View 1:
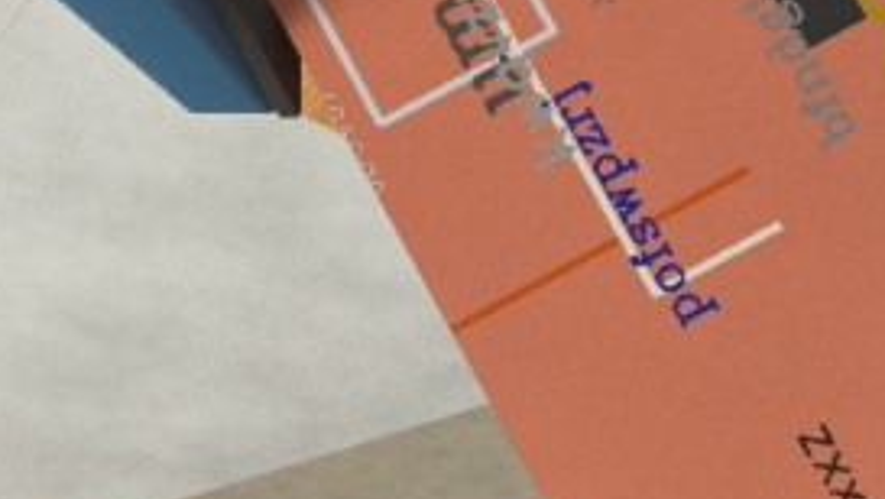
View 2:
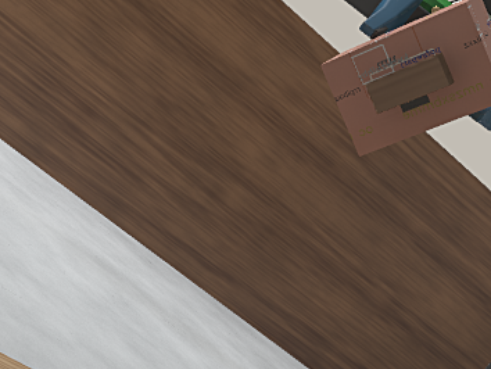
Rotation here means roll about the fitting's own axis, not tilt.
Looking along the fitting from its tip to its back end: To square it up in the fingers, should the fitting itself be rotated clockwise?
No
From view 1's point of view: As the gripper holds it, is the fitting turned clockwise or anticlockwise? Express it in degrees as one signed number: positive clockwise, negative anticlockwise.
-29
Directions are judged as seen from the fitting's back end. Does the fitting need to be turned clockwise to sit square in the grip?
Yes
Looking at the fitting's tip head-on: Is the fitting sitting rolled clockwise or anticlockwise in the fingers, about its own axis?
Clockwise
